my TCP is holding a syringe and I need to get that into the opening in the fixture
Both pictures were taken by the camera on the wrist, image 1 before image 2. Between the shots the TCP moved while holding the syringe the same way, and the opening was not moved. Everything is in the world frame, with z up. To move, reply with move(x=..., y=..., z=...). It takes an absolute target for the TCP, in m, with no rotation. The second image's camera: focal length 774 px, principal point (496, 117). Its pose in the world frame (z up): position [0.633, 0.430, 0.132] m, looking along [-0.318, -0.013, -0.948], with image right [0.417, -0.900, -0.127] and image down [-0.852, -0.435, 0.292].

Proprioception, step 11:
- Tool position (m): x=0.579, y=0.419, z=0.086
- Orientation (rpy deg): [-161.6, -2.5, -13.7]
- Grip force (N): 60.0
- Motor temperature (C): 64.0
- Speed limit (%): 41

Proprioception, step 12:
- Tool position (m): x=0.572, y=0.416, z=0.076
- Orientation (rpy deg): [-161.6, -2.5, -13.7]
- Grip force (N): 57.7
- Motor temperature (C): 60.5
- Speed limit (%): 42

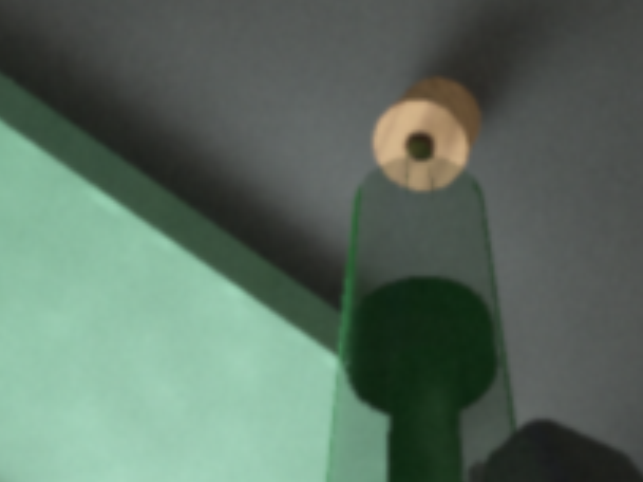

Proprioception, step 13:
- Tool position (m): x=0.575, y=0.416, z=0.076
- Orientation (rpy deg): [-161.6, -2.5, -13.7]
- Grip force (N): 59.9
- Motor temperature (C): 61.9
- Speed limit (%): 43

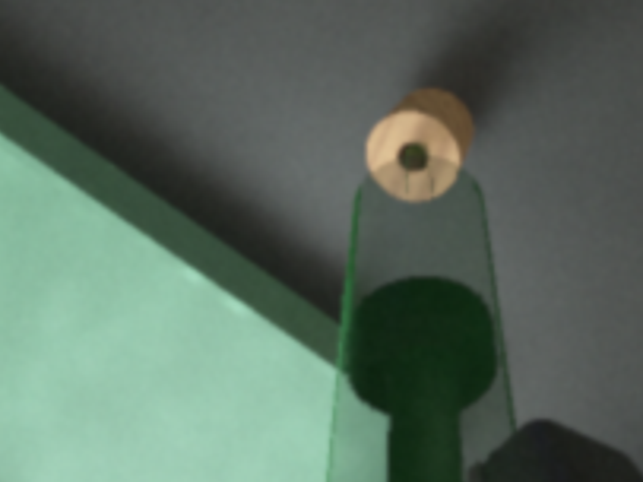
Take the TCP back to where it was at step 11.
move(x=0.579, y=0.419, z=0.086)
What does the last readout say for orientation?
[-161.6, -2.5, -13.7]
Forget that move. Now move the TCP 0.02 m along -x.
move(x=0.555, y=0.416, z=0.076)
